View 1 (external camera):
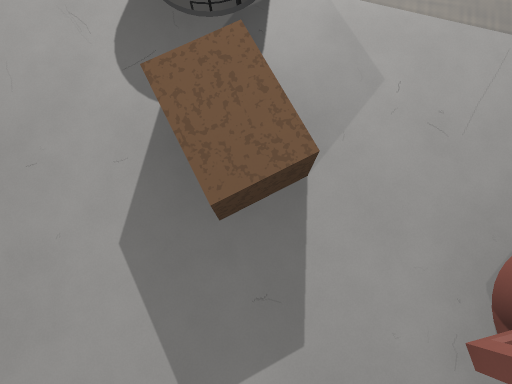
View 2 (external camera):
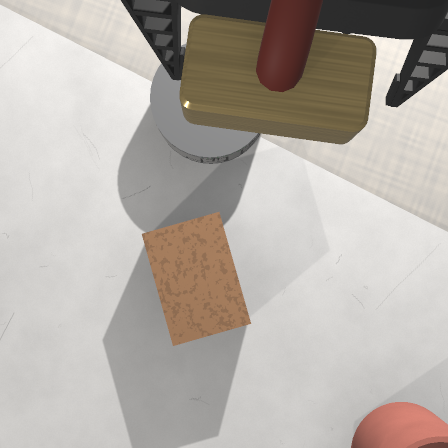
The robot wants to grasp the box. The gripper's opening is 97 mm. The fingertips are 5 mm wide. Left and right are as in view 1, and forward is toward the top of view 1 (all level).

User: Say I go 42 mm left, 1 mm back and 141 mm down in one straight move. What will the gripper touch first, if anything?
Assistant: Nothing
